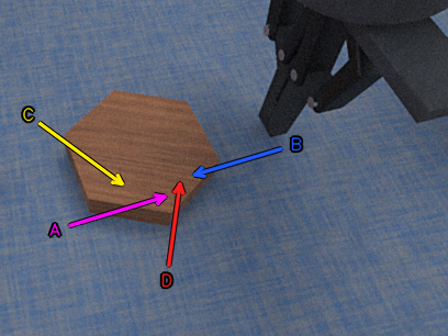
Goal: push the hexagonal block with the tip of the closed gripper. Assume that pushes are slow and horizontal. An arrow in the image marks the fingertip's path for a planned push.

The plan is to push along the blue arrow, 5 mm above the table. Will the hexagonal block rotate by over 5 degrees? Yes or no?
Yes
